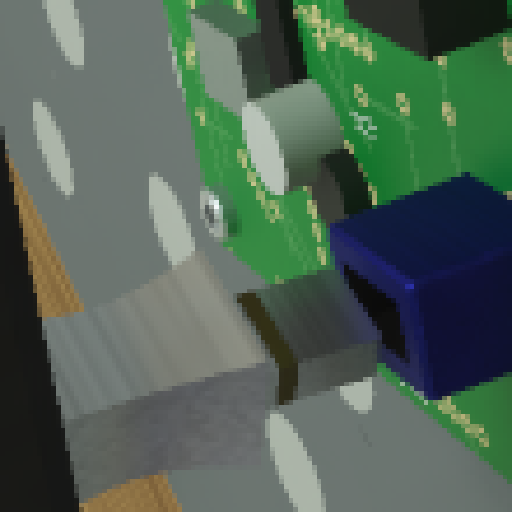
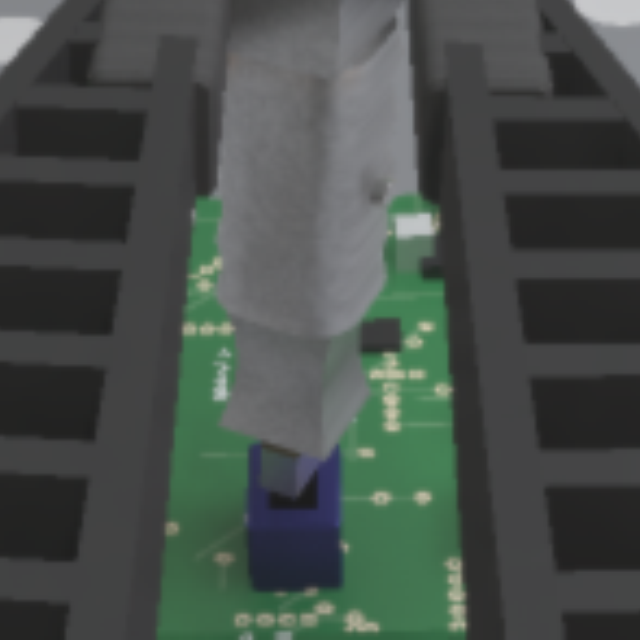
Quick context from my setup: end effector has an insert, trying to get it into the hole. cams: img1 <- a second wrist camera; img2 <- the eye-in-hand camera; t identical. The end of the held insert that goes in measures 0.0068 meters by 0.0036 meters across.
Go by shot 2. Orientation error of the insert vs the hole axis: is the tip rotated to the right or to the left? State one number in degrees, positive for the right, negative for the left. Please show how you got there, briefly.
Tip at (292, 472)
30 mm back along its center line: (304, 218)
If it were straight, that would be at (279, 219)
The difference has a component of 24.7 px to the right
At about 11.74 px/mm, that's 24.7 / 11.74 = 2.1 mm
Its rear end leans asin(2.1 / 30) = 4° that way, so its tip points to the left
Answer: -4

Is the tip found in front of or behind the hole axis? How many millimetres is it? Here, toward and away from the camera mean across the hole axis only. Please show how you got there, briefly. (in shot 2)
Shot 2: tip at (292, 472), hole at (293, 481)
Shot 1: tip at (357, 319), hole at (375, 313)
Let g be the gap along the axis, d the offset away from shot 2's camera, and s the offset to the right in shot 2
s ≈ 0.0 mm
In shot 2 it looks 0.9 mm out along the axis: 0.72 g + 0.69 d = 0.9
In shot 1 it looks 1.1 mm out along the axis: 0.96 g + 0.27 d - 0.13 s = 1.1
Solving: g = 1.1 mm, d = 0.2 mm
Answer: Behind, 0.2 mm

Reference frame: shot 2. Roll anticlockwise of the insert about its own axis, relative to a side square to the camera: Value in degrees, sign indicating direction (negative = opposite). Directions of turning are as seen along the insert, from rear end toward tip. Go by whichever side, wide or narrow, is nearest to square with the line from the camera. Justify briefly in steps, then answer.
Across its tip, its midline runs from (275, 466) to (310, 478)
Square to the camera, that would run from (273, 471) to (312, 473)
So it's rolled about 23° clockwise
Answer: -23

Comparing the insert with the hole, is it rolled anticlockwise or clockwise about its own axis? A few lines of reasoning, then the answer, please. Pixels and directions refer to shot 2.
Across its tip, its midline runs from (275, 466) to (310, 478)
Matched to the hole, that would run from (273, 471) to (312, 473)
So it's rolled about 24° clockwise
Answer: Clockwise
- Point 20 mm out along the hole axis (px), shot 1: (68, 427)
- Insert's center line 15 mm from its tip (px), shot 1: (122, 391)
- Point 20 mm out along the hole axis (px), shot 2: (285, 320)
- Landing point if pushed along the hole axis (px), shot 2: (293, 481)
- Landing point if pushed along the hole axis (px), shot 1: (375, 313)

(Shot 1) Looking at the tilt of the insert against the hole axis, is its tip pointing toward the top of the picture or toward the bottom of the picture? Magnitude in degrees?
Down, 4 degrees

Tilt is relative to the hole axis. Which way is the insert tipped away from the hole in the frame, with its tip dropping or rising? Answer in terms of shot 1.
dropping
